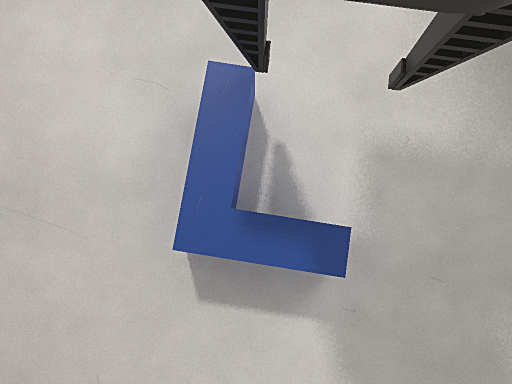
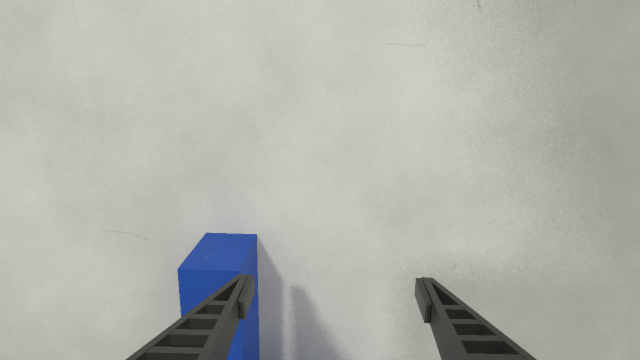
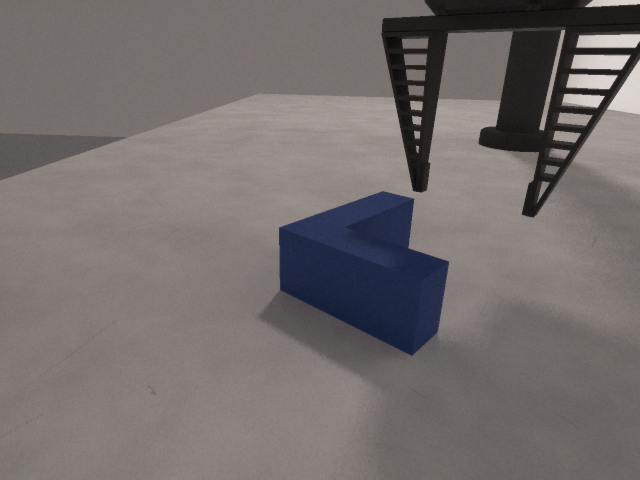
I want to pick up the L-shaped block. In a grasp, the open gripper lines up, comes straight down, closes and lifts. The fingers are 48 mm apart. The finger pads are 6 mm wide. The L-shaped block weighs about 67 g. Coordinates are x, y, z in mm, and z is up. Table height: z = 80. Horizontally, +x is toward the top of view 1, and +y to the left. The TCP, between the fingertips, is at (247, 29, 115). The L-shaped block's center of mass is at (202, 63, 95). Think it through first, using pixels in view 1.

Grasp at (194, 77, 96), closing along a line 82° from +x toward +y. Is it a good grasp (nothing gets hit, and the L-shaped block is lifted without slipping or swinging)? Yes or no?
Open fingertips: (156, 202) and (267, 217)
Their height above the table: 16 mm
Way in: a finger hits the L-shaped block at (269, 214).
Answer: No
